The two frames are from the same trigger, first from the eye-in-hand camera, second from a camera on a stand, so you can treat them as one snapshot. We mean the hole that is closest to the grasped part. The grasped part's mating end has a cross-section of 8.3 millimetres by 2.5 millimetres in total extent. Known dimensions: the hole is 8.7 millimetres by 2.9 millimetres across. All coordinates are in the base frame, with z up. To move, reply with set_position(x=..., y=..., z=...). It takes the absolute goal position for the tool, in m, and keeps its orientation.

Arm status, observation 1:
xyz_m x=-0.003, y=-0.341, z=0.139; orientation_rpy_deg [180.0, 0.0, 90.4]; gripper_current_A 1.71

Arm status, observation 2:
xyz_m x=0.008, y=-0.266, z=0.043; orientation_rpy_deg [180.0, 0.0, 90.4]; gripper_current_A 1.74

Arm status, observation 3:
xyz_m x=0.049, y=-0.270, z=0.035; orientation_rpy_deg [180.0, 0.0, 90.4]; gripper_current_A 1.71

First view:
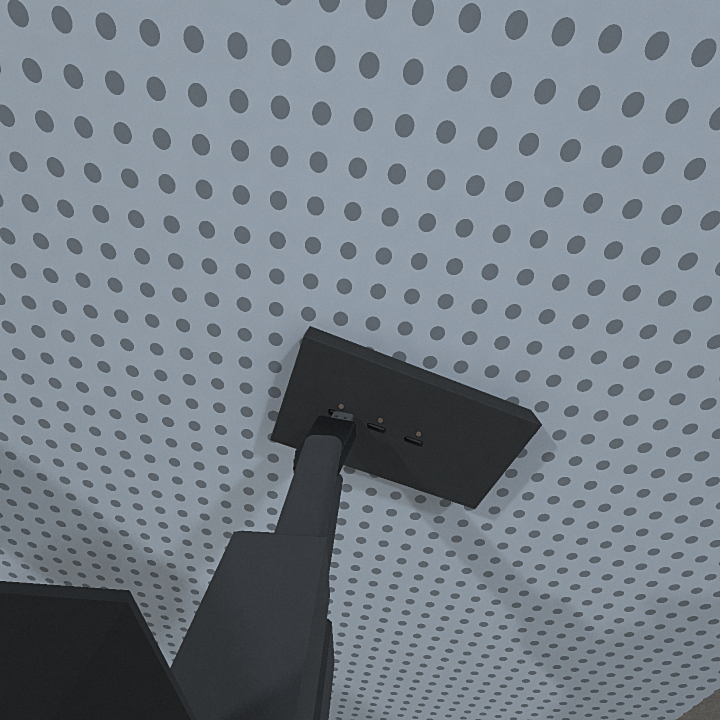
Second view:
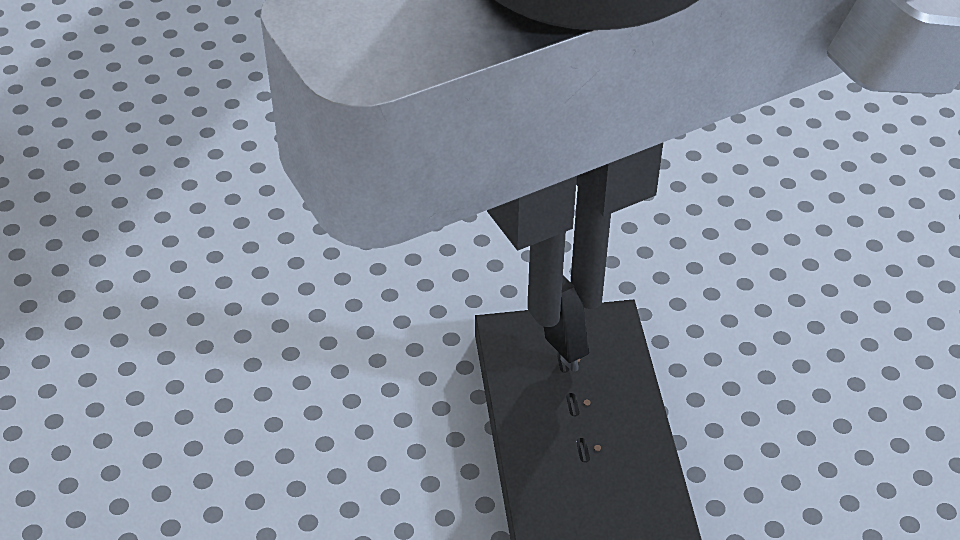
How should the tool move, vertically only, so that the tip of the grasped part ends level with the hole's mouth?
set_position(x=0.049, y=-0.270, z=0.034)
